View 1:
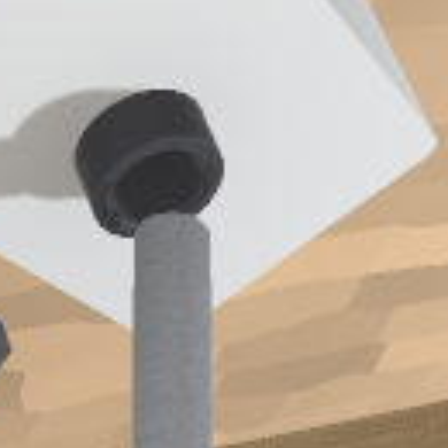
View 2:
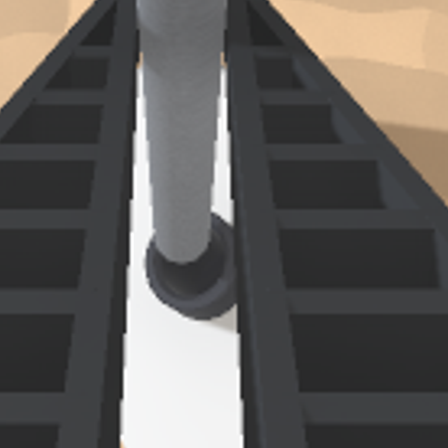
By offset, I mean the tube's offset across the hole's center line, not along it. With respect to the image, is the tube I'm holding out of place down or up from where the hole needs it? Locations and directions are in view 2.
up
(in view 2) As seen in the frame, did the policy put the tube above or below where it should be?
Above
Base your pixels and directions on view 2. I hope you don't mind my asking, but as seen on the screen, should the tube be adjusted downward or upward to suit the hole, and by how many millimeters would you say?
Downward, 3 mm
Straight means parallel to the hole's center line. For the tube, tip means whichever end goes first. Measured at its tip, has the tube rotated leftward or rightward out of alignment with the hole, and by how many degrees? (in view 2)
Leftward, 20°
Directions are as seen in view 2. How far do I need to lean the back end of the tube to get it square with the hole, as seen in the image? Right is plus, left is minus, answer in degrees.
-20°
